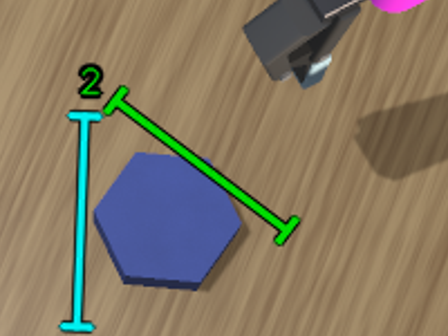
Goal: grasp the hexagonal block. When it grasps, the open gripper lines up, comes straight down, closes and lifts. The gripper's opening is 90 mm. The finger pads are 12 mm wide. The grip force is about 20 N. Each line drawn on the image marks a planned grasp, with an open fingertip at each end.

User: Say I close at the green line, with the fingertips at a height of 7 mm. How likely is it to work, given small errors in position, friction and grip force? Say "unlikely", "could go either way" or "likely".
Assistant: unlikely
